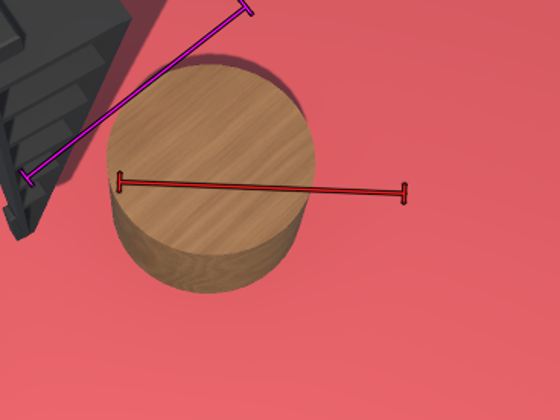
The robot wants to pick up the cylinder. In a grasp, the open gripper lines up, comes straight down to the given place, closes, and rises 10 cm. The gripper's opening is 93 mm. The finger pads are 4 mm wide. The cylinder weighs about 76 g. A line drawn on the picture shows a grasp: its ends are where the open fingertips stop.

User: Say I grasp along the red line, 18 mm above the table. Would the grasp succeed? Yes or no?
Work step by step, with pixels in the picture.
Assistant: Open fingertips: (119, 182) and (404, 193)
Way in: a finger hits the cylinder at (112, 151).
Answer: No
